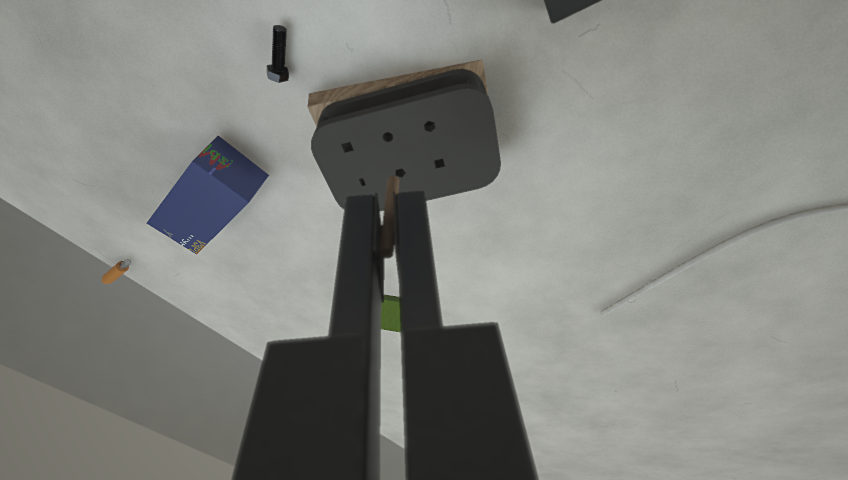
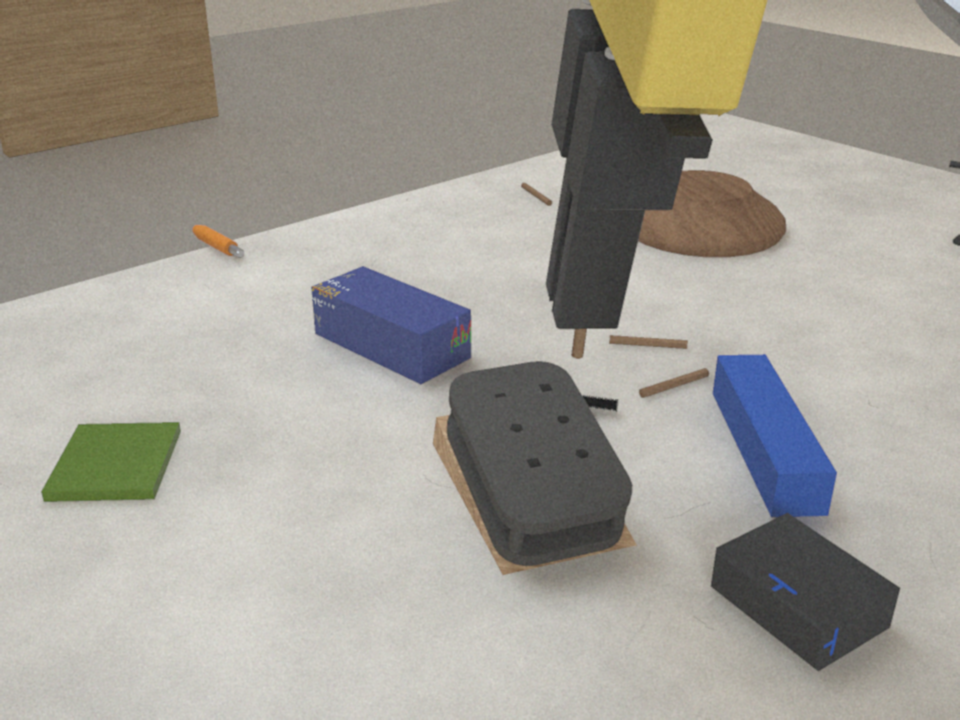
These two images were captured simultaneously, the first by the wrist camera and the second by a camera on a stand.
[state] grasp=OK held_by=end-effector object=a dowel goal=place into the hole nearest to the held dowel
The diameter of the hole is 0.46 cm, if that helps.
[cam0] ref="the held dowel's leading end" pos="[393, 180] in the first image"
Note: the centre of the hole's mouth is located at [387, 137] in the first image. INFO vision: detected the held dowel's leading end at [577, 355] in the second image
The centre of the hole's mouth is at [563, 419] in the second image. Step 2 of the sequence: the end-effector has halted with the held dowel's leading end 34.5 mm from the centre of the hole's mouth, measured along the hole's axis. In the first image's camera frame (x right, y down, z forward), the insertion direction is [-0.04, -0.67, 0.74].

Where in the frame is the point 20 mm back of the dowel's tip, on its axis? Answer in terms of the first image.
[390, 215]

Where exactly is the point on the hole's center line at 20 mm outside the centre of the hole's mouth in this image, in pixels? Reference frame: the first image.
[386, 161]

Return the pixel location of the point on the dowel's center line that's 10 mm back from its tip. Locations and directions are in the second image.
[580, 332]

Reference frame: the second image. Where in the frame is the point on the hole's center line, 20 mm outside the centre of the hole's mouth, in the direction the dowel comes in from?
[569, 379]

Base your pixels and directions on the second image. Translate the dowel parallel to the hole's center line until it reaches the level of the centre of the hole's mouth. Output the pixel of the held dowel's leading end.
[565, 425]

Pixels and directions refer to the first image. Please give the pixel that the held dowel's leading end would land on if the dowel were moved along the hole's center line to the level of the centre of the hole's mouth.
[394, 136]

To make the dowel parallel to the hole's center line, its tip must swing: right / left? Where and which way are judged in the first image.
left

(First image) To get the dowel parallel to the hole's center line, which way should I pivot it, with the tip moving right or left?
left
